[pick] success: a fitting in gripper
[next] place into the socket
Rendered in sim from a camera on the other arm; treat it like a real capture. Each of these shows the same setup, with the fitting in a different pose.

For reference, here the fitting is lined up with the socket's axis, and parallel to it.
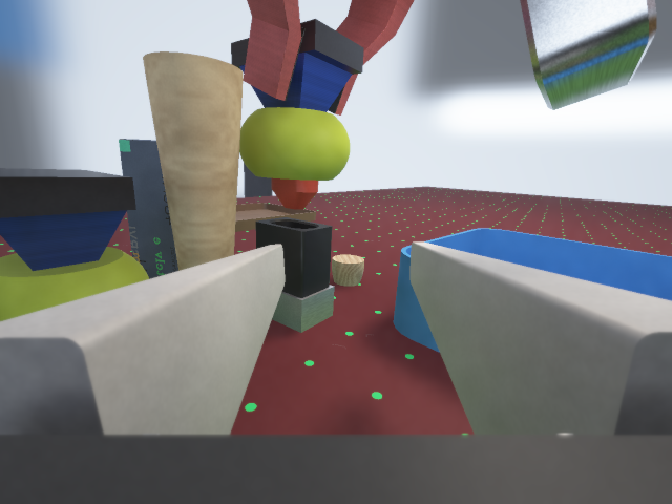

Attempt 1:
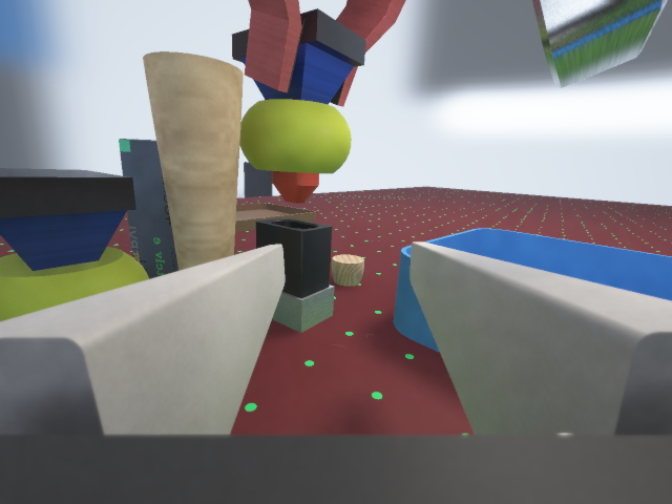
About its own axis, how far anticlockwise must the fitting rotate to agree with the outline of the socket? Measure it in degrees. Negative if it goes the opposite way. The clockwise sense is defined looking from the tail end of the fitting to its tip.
0
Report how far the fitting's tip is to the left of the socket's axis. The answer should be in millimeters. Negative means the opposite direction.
-0.2

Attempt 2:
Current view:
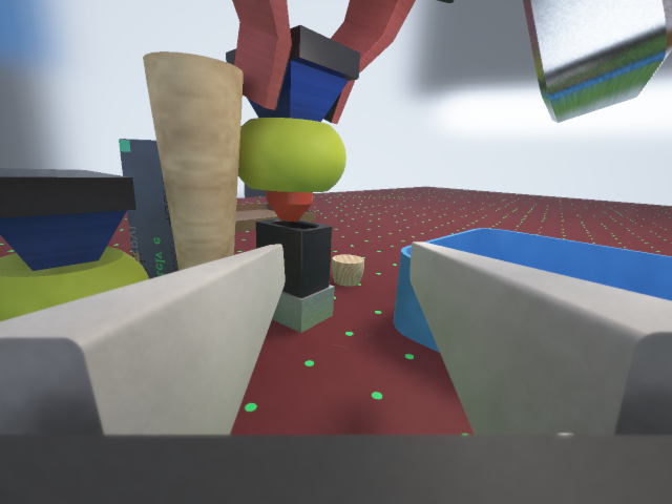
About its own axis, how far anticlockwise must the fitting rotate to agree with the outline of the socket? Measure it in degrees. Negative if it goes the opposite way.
+6
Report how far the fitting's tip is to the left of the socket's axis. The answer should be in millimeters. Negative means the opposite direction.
+2.7

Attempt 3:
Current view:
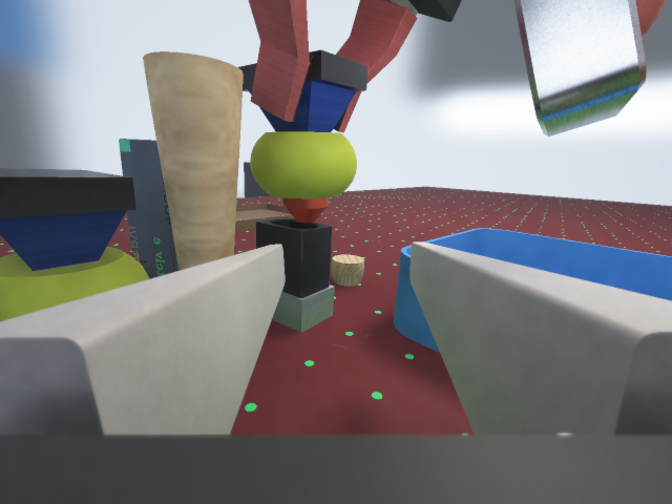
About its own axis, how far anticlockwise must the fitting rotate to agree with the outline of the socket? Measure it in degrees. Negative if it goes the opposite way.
0
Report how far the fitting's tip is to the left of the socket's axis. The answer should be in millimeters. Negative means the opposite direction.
-6.5

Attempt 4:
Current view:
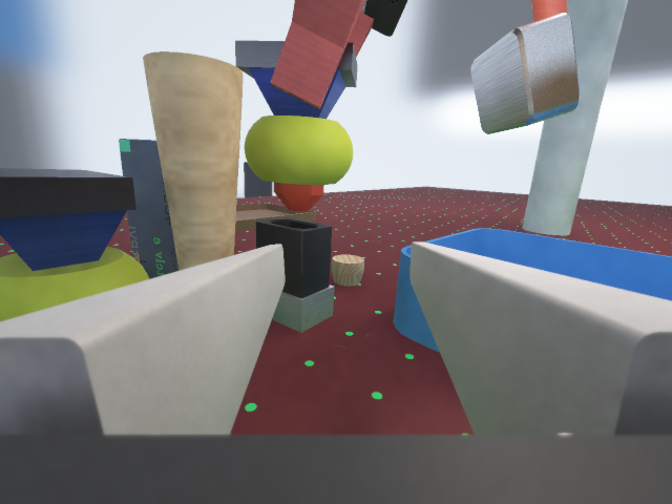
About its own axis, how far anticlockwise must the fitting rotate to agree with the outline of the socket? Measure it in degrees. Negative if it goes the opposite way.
-30
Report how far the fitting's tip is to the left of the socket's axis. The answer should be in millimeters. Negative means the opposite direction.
-2.4

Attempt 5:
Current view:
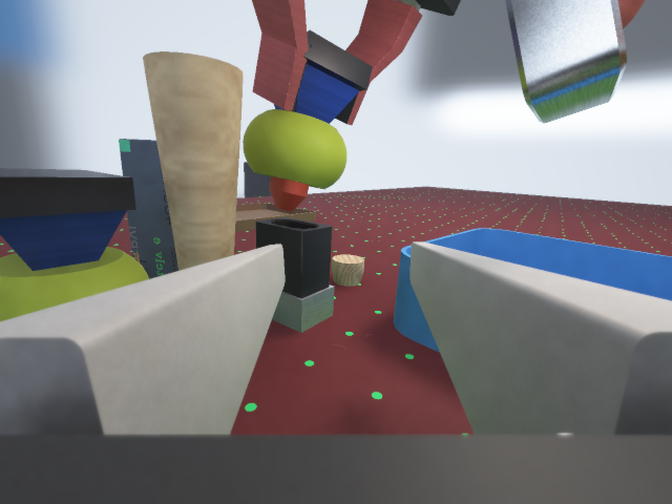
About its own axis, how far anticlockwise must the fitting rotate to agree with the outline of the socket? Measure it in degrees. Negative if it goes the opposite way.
+20
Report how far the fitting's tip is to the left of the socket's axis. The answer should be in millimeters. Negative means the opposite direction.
+5.5

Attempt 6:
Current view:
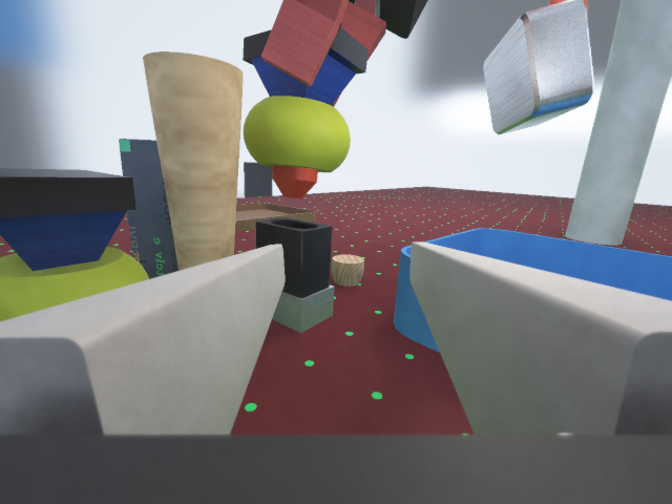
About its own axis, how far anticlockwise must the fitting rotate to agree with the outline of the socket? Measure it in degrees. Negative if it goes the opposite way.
0
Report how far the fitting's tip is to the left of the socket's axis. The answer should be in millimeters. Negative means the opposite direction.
+0.9

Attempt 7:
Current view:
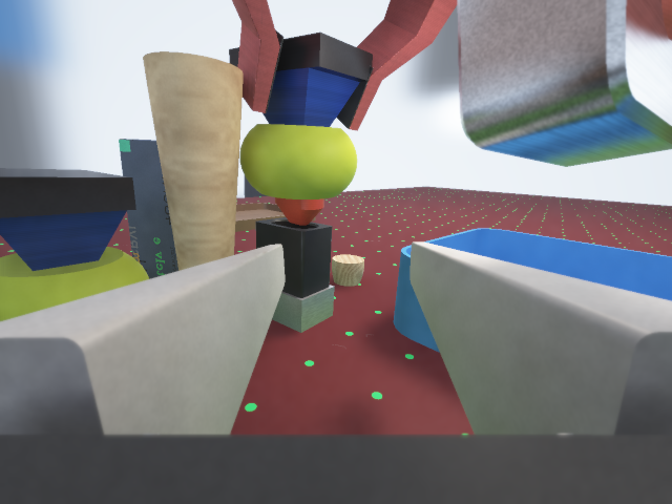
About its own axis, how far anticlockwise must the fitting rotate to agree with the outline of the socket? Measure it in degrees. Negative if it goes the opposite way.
+1
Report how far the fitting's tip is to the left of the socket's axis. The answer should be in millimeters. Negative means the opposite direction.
-2.8
